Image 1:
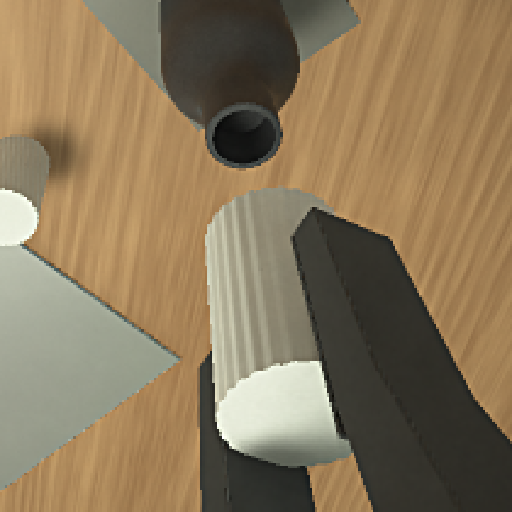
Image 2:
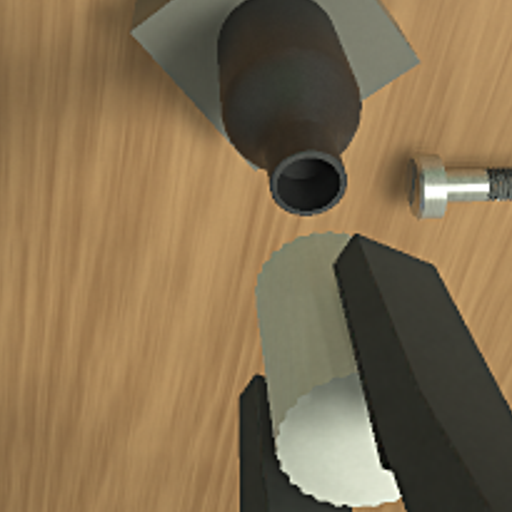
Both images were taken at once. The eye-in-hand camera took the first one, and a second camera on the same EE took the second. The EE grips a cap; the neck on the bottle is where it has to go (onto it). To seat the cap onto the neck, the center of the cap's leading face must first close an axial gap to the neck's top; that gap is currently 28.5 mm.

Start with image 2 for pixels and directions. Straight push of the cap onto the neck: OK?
Not yet. Swing the cap's rear end 5° away from the camera, pivoting on its leading end. Shift the cap 1.4 mm right. Then guide it straight on.
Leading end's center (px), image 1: (273, 239)
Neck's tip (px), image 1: (243, 137)
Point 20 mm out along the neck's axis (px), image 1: (256, 204)
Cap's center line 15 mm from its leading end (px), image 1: (286, 320)
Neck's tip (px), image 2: (308, 184)
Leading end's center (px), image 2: (323, 290)
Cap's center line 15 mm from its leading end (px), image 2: (341, 358)
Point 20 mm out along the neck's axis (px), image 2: (324, 254)
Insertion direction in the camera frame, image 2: [0.01, -0.47, 0.88]
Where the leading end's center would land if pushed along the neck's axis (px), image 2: (300, 184)
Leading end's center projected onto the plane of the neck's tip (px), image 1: (252, 138)
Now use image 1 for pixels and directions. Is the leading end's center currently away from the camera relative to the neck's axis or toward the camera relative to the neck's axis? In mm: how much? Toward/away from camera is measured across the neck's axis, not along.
0.4 mm away
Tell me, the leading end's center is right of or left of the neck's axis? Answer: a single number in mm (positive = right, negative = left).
1.4
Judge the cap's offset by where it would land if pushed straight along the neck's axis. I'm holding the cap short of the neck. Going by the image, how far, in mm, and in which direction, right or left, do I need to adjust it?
1.4 mm, left
